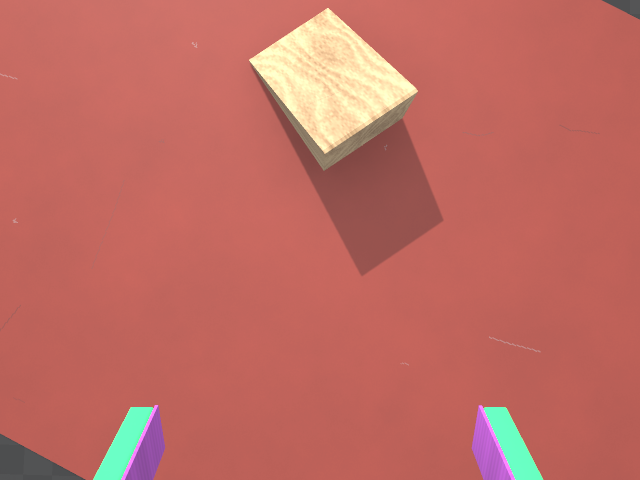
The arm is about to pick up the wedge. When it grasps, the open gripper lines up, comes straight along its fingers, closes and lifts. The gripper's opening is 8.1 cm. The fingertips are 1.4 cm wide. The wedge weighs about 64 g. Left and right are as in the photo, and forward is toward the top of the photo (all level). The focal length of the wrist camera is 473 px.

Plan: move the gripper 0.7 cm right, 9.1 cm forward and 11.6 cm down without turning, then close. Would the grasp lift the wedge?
No.

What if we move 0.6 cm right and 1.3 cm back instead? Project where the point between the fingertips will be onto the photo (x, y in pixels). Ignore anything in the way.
(342, 476)

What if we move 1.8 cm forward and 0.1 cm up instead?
(318, 358)
